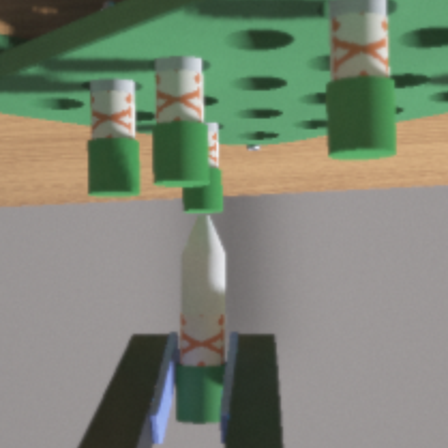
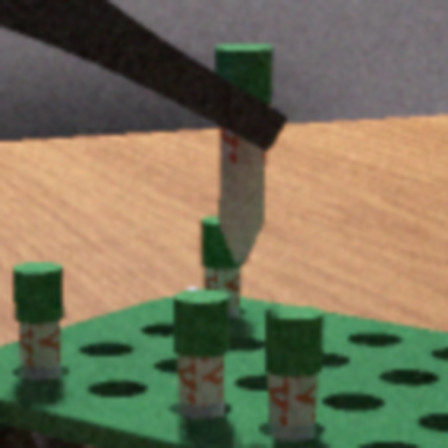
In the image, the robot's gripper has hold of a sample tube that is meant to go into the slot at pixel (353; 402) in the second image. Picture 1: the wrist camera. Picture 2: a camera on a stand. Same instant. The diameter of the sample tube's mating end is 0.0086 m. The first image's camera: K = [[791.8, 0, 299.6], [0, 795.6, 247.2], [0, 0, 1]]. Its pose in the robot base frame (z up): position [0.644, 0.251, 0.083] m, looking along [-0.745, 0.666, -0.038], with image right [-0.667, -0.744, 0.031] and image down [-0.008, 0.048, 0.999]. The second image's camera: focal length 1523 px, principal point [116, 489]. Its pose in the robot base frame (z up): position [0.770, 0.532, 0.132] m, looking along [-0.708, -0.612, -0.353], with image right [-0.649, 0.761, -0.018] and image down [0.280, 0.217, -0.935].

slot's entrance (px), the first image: [191, 101]
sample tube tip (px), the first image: [203, 215]
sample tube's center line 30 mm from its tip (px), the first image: [202, 372]
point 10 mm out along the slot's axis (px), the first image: [192, 146]
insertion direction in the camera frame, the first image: [-0.03, -1.00, 0.04]
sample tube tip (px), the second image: [240, 262]
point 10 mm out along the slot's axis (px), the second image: [355, 351]
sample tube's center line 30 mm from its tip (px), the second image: [243, 98]
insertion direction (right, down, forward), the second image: [0.02, 0.94, 0.35]
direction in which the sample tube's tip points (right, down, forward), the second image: [0.02, 0.92, 0.38]
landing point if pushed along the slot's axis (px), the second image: [239, 401]
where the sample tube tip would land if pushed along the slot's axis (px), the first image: [199, 76]
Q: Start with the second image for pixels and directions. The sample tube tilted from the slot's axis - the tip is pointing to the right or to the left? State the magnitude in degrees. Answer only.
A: 0 degrees
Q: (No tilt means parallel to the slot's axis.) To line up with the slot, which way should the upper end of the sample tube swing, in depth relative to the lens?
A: Away from the lens
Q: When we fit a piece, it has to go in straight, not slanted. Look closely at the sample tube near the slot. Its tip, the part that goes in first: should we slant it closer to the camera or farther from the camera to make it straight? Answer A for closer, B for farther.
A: A
